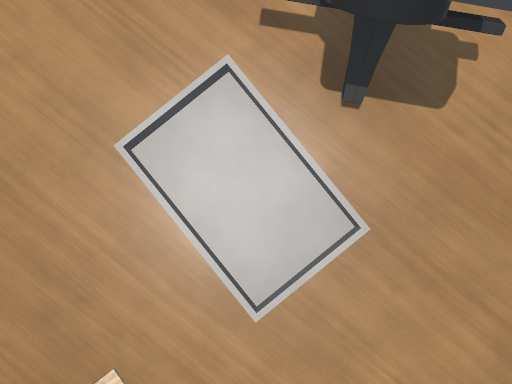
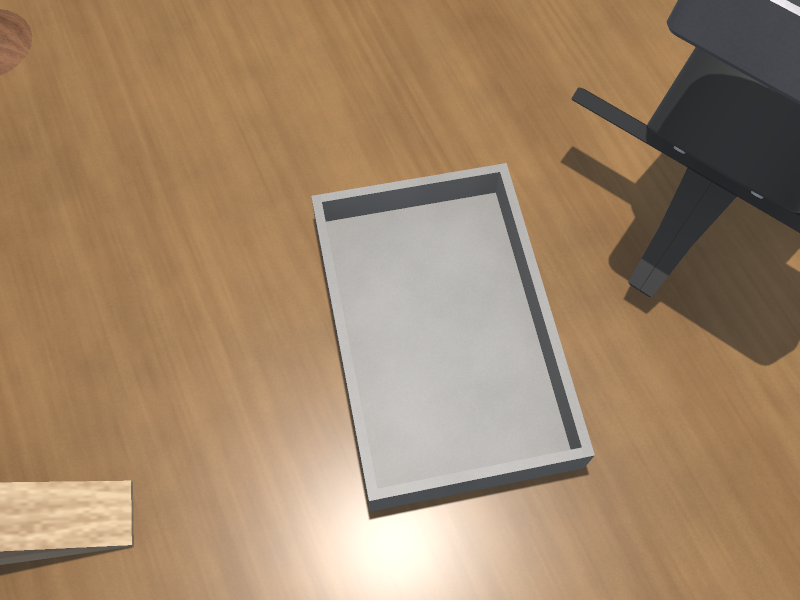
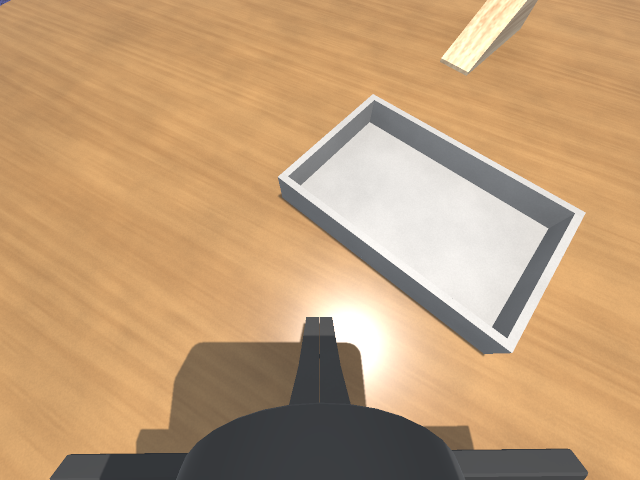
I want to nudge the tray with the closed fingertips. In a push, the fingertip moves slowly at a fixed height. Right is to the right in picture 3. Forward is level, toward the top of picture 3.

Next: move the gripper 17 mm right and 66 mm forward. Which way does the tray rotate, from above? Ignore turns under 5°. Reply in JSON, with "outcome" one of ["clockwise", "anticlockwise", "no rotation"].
{"outcome": "clockwise"}

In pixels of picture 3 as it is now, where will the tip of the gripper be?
(349, 202)

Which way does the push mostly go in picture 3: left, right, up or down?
up

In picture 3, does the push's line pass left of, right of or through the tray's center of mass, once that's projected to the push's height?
Left of it
